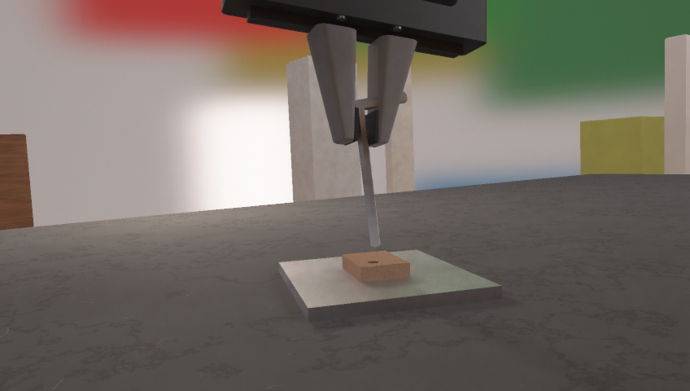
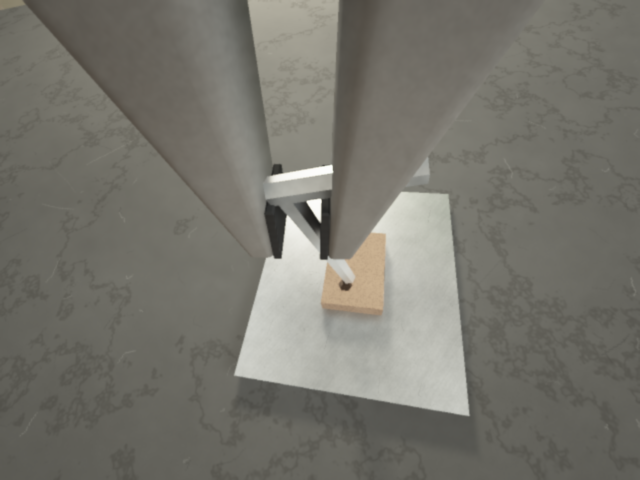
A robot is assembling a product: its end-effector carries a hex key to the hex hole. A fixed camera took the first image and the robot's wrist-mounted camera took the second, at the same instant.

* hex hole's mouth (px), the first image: [373, 262]
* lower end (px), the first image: [375, 245]
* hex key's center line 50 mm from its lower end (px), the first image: [365, 164]
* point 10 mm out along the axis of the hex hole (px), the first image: [372, 245]
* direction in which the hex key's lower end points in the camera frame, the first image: [0.13, 0.95, 0.28]
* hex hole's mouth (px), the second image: [345, 284]
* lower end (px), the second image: [348, 277]
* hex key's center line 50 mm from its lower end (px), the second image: [322, 242]
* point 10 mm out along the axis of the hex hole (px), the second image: [344, 277]
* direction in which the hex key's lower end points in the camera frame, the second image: [0.27, 0.36, 0.89]
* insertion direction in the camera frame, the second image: [0.11, 0.52, 0.85]
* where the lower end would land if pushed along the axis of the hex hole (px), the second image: [349, 285]
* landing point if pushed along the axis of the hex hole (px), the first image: [376, 261]
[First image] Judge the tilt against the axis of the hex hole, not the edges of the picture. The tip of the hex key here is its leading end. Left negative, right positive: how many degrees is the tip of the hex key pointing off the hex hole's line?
4°
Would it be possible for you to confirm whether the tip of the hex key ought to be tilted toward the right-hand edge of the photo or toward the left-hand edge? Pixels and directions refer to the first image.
It ought to be tilted toward the left-hand edge.
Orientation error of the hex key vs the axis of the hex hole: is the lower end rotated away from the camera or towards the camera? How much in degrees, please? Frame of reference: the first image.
away, 12 degrees
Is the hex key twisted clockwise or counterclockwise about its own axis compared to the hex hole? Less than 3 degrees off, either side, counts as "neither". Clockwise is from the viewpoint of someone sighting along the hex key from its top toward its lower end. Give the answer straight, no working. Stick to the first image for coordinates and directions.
counterclockwise
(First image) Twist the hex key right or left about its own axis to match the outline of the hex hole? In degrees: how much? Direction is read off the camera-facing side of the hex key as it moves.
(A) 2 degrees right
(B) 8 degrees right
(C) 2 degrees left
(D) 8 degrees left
D
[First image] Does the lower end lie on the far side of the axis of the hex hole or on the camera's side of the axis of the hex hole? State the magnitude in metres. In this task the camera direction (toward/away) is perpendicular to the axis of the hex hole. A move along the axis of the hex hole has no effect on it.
far side, 0.001 m
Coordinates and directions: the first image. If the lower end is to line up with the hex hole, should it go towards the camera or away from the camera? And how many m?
towards, 0.001 m
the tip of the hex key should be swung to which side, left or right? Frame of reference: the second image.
left
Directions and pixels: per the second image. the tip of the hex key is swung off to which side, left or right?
right
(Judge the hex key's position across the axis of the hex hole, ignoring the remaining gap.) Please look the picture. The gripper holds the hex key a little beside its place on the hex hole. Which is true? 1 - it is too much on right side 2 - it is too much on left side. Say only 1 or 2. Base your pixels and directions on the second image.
1
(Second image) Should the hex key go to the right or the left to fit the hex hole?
It should go to the left.
